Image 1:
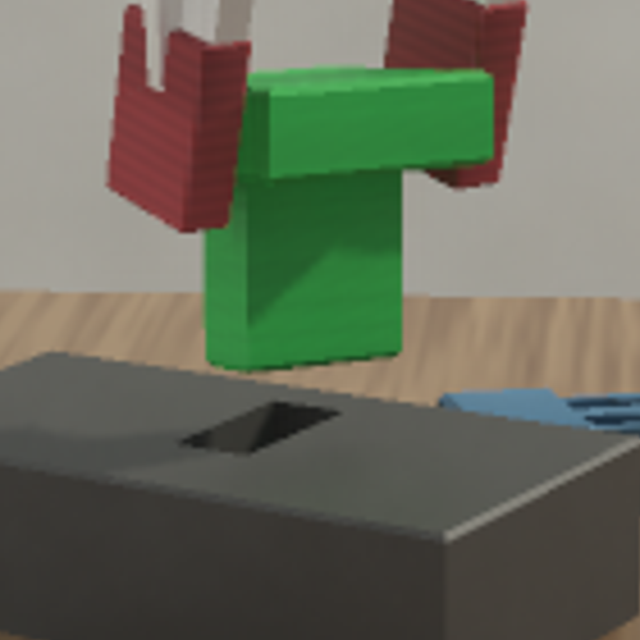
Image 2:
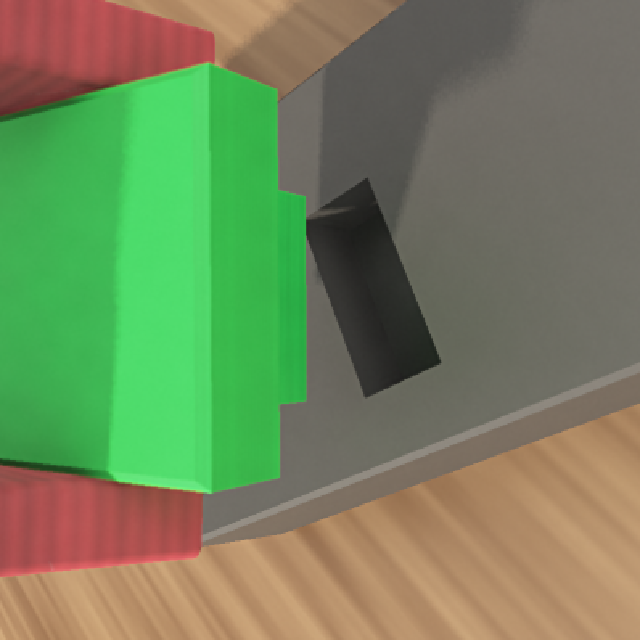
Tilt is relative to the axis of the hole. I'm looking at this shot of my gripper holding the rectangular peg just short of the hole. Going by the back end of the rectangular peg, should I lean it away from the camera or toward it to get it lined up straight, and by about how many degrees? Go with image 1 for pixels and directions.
Toward the camera, 7°
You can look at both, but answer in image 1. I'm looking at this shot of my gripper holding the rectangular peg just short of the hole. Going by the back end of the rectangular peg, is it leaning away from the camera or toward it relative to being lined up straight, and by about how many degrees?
Away from the camera, 7°
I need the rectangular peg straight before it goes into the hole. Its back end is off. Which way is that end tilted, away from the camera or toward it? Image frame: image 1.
Away from the camera.
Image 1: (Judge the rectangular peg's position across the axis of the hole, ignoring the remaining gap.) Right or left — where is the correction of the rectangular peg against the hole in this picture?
Left
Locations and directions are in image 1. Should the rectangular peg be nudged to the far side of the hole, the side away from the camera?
Yes
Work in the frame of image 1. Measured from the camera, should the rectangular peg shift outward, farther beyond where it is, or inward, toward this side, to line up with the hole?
Outward
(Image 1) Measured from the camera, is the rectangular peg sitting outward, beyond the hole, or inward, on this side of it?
Inward
